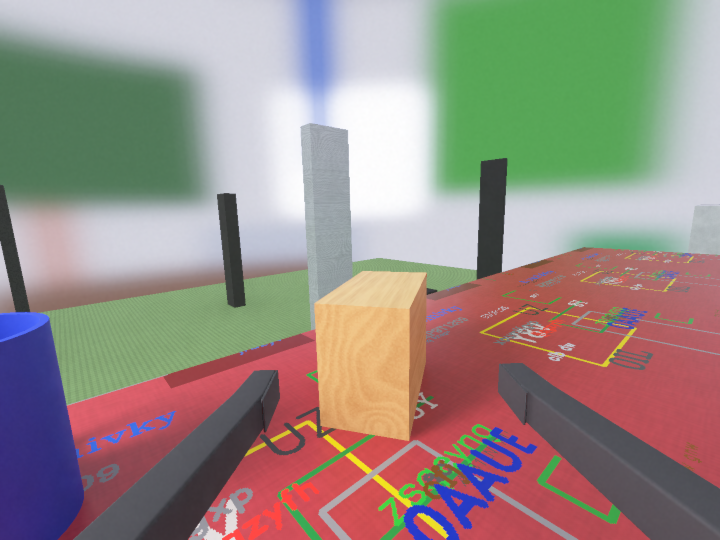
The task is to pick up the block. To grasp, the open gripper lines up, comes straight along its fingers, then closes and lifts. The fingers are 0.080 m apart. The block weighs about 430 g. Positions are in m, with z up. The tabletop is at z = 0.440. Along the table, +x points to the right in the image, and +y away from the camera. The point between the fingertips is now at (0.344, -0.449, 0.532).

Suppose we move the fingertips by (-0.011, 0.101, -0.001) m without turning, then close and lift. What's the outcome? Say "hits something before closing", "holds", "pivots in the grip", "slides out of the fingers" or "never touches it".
slides out of the fingers

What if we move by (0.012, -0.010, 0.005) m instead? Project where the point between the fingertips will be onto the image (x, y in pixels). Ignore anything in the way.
(428, 382)

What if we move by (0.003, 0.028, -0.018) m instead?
(389, 385)

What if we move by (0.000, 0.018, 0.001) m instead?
(385, 356)

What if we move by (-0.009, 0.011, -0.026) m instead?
(364, 425)

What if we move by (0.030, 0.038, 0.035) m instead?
(446, 267)

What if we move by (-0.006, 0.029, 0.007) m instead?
(369, 334)

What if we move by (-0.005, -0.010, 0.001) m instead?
(376, 393)

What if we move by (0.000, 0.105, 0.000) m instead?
(375, 302)
